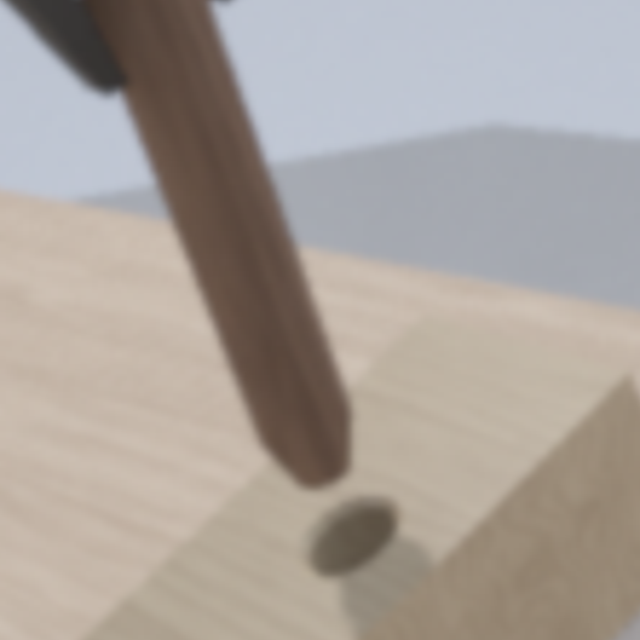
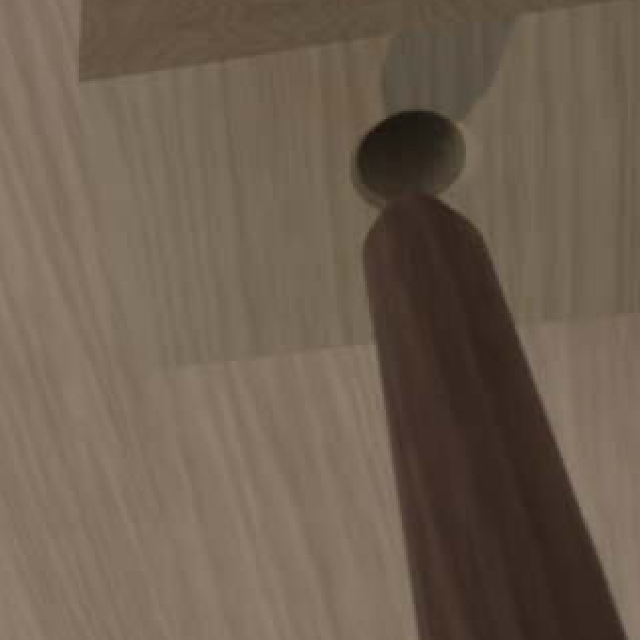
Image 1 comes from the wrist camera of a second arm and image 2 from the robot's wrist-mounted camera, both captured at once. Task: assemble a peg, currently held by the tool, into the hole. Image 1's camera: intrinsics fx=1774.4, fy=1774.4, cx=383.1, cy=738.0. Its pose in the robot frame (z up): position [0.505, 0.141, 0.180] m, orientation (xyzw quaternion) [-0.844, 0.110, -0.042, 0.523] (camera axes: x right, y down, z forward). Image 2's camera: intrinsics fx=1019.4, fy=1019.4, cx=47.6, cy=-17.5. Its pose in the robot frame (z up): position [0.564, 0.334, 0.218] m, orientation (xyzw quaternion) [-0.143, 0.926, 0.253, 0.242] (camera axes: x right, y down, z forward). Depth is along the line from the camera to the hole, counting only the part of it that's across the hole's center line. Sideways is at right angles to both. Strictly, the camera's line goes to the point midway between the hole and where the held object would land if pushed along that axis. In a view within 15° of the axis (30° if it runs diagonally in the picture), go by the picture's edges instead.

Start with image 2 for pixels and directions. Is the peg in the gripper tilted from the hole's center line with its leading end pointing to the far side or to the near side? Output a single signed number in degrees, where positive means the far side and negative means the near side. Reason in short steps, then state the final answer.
Leading end at (415, 220)
50 mm back along its center line: (471, 445)
If it were straight, that would be at (542, 476)
The difference has a component of 47.0 px to the near side
At about 6.71 px/mm, that's 47.0 / 6.71 = 7.0 mm
Its back end leans asin(7.0 / 50) = 8° that way, so its leading end points to the far side
=> 8
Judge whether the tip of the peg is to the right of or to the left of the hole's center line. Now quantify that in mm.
left, 4.2 mm
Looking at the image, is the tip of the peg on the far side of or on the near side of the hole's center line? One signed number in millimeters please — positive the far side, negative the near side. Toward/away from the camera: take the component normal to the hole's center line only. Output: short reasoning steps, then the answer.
Image 2: leading end at (415, 220), hole at (414, 162)
Image 1: leading end at (323, 471), hole at (348, 535)
Let g be the gap along the axis, d the offset away from image 2's camera, and s the offset to the right in image 2
s ≈ -4.2 mm
In image 2 it looks 8.1 mm out along the axis: 0.58 g + 0.82 d + 0.02 s = 8.1
In image 1 it looks 12.2 mm out along the axis: 0.83 g + 0.43 d - 0.35 s = 12.2
Solving: g = 12.2 mm, d = 1.3 mm
=> 1.3
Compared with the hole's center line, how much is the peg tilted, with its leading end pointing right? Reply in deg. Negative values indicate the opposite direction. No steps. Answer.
6
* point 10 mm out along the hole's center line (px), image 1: (323, 496)
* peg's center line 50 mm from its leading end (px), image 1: (232, 227)
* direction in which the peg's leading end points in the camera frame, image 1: [0.27, 0.69, 0.67]
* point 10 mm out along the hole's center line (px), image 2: (432, 195)
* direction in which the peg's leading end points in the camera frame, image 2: [0.21, -0.30, 0.93]
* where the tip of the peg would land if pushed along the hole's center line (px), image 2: (394, 178)
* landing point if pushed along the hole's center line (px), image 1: (353, 519)
